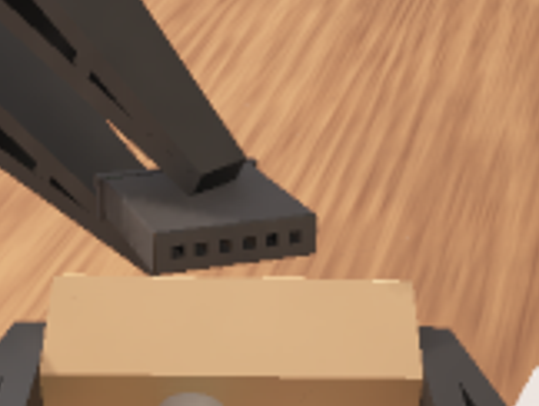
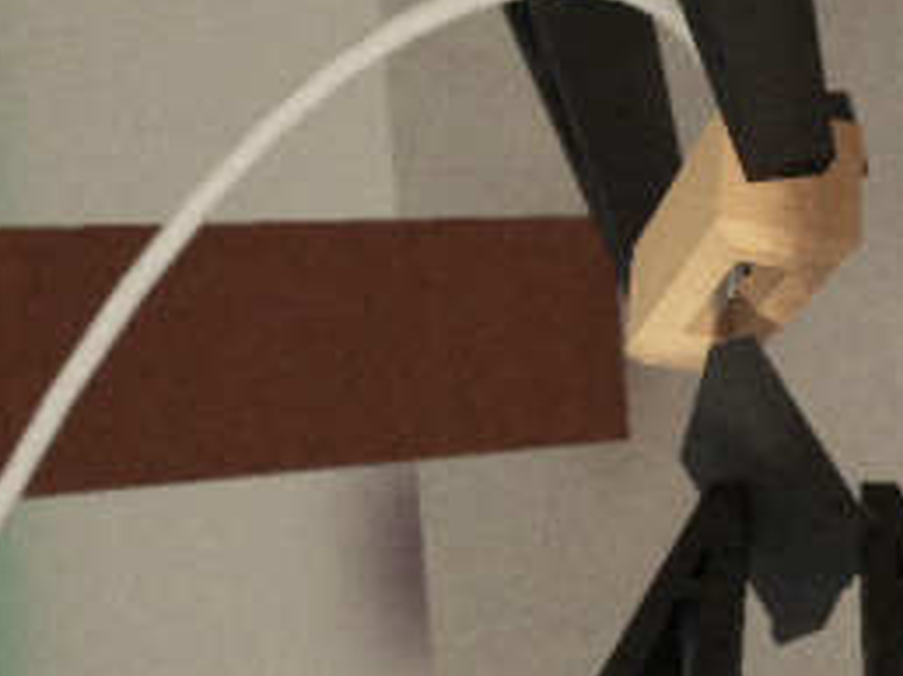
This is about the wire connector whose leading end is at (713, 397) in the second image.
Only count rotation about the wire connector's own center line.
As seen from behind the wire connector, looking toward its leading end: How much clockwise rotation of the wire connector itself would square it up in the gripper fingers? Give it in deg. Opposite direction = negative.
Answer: -14.4
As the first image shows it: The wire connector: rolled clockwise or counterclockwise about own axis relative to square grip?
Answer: counterclockwise
